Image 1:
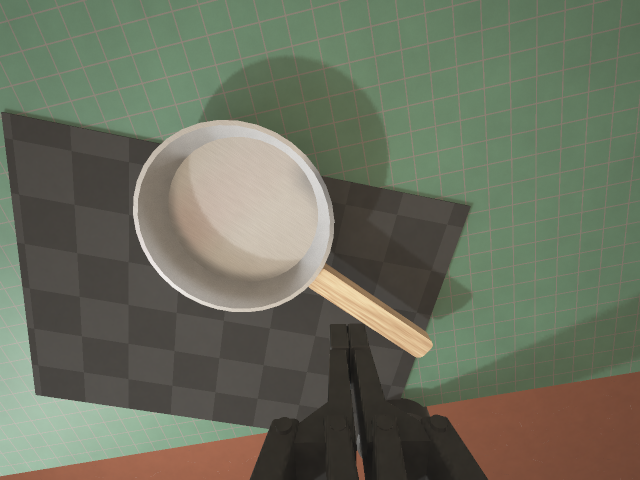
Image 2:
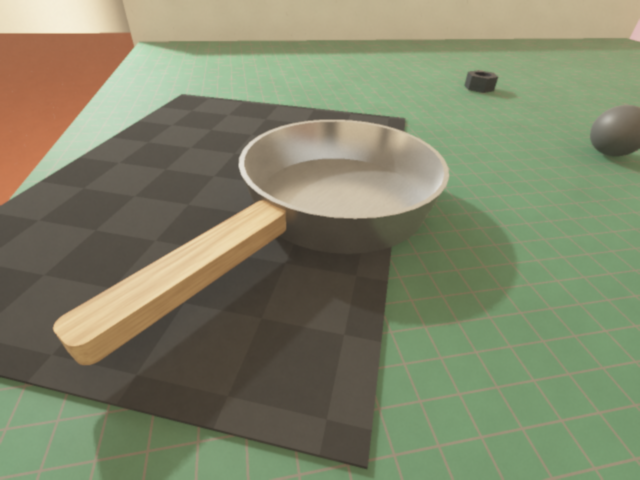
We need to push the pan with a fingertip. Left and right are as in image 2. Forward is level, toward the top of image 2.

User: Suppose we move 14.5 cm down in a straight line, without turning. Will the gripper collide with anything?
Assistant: Yes.
